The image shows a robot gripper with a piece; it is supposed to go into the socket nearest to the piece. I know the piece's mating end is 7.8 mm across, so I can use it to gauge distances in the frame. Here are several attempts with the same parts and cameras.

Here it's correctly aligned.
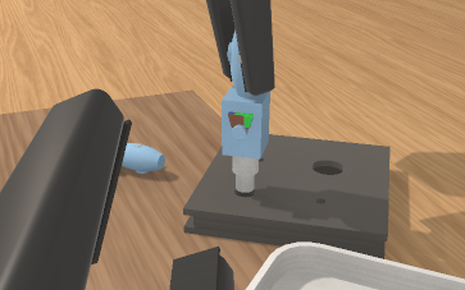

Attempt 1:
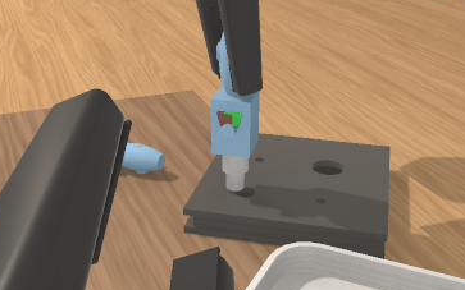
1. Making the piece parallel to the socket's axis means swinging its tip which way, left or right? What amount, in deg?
0°

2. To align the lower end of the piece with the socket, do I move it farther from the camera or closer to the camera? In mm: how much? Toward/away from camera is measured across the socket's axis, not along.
1.4 mm closer

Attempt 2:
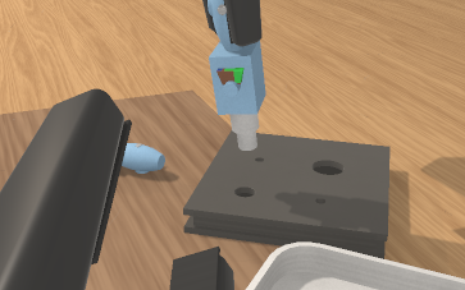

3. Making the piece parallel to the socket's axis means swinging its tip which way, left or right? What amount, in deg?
8° left

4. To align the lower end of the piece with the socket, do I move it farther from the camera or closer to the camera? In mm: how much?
1.1 mm closer
